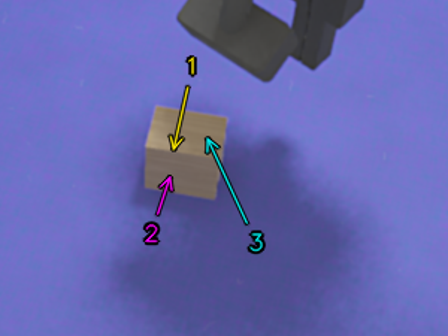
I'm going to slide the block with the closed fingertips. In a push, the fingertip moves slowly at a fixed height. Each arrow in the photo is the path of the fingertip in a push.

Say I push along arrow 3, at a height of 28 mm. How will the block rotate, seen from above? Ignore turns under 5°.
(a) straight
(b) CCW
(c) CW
b

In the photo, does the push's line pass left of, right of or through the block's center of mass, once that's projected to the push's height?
Right of it

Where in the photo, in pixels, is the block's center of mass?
[185, 153]

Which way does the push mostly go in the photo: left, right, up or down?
up
